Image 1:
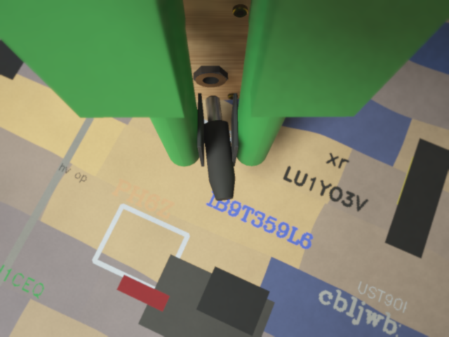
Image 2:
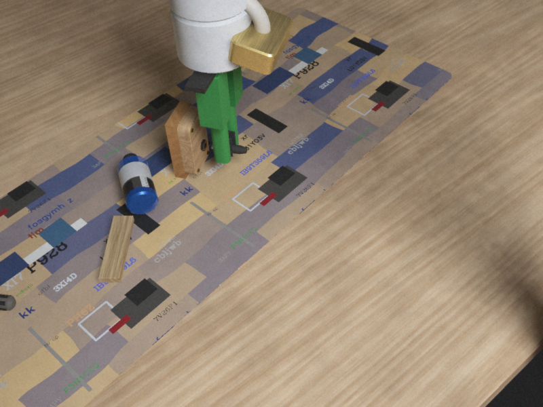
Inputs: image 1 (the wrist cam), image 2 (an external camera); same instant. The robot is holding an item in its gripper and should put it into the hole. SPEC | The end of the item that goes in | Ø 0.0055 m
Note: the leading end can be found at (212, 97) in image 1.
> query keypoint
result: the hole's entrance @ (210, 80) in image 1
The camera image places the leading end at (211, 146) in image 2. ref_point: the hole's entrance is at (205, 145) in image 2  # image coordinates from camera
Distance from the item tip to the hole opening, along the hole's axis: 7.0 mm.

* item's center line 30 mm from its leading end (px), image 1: (221, 174)
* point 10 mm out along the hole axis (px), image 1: (210, 104)
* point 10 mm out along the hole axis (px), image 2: (213, 147)
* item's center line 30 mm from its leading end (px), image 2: (238, 149)
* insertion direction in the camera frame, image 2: [-0.95, -0.20, 0.22]
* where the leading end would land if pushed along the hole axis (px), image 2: (205, 145)
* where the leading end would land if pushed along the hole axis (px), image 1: (212, 80)
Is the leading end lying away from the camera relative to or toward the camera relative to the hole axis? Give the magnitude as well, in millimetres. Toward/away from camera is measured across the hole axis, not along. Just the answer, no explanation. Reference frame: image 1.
0 mm
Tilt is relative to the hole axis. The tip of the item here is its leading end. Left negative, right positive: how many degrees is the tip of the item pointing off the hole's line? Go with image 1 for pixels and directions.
-6°
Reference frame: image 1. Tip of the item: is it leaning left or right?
Left.
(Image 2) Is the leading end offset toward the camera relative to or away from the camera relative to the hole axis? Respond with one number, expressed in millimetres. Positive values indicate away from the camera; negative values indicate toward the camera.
0
